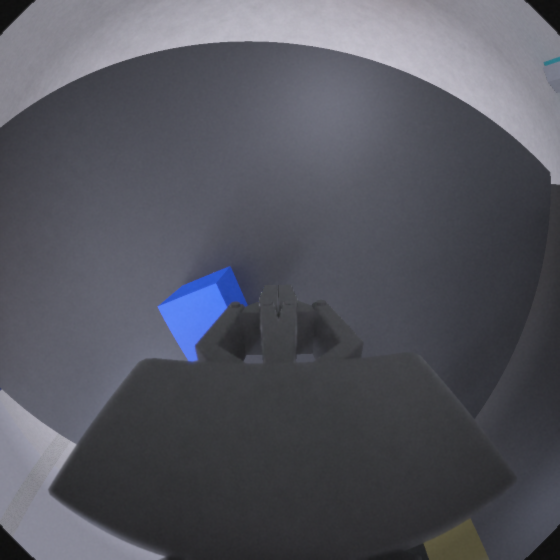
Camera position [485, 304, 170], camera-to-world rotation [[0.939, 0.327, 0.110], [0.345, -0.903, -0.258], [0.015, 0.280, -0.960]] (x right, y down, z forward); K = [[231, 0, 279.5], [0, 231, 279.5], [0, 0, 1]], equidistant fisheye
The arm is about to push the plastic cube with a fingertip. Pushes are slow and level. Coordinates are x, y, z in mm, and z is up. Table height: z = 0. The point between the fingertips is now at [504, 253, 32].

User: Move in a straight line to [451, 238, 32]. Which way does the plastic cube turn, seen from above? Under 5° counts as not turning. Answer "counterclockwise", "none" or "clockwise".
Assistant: counterclockwise

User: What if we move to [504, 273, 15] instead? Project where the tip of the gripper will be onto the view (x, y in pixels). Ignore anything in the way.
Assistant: [287, 267]

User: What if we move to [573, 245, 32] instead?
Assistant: [363, 340]

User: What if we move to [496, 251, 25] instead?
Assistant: [265, 296]

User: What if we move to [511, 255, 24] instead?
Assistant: [288, 298]

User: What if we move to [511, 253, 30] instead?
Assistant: [287, 304]

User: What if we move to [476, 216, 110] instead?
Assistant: [185, 422]
